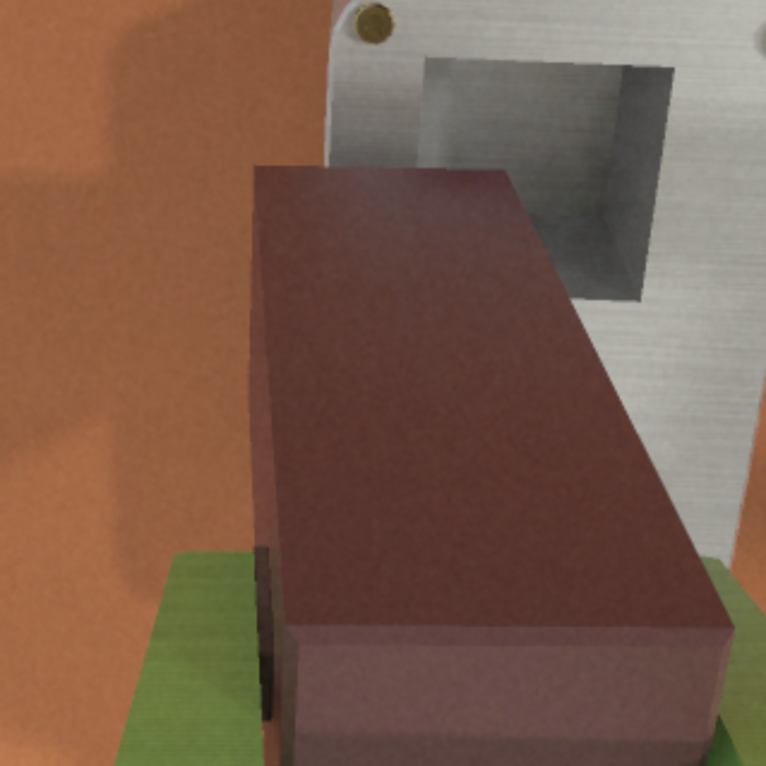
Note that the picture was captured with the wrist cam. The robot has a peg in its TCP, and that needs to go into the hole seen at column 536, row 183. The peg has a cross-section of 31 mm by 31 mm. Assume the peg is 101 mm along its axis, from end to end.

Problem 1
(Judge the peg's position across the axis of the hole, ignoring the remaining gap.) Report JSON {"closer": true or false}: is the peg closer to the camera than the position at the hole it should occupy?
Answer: {"closer": false}

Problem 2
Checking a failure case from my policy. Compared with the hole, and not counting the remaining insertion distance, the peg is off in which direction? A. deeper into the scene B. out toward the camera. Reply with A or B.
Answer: A

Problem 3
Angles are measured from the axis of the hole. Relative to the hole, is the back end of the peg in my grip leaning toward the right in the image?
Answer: Yes

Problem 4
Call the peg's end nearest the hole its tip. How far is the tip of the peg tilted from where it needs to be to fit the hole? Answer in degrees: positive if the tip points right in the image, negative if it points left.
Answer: -4.1°

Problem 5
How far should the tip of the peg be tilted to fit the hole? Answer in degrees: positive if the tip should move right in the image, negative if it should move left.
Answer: +4.1°

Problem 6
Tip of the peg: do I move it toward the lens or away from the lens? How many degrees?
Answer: Away from the lens, 2.8°

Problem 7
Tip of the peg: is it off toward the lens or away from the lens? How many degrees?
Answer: Toward the lens, 2.8°

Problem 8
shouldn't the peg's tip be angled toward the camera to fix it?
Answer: no

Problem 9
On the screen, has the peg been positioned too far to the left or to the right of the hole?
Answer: It has been positioned too far to the left.

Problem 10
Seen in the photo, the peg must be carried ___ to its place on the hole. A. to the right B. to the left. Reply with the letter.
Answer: A

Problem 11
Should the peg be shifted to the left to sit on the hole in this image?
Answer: No
